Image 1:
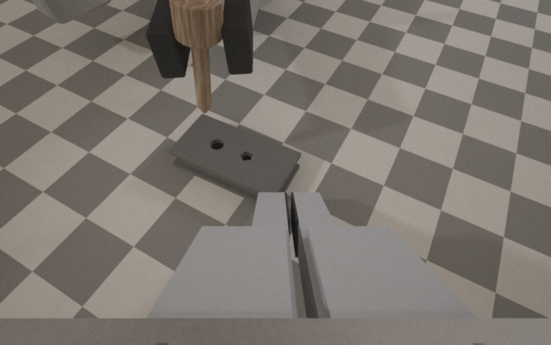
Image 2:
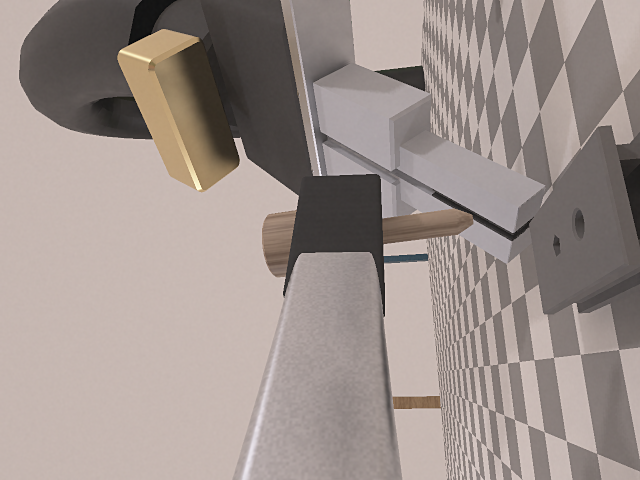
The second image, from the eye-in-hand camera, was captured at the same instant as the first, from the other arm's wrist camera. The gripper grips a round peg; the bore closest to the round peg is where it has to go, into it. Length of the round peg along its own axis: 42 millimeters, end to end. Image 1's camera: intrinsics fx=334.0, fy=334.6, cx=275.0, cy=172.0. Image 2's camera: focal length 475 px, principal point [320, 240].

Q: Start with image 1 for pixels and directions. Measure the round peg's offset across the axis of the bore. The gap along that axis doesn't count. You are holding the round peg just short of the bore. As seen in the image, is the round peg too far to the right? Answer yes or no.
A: No

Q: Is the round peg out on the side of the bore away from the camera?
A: No

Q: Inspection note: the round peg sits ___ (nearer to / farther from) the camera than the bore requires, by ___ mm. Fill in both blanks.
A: Nearer to, 0.9 mm

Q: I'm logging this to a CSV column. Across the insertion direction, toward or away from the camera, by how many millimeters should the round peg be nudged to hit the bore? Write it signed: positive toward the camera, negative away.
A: -0.9

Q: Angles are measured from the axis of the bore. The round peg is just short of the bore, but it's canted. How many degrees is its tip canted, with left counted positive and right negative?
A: +5°

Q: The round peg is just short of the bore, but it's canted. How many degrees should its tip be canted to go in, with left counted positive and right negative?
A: -5°

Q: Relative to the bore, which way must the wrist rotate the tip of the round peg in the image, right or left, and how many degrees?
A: Right, 5 degrees
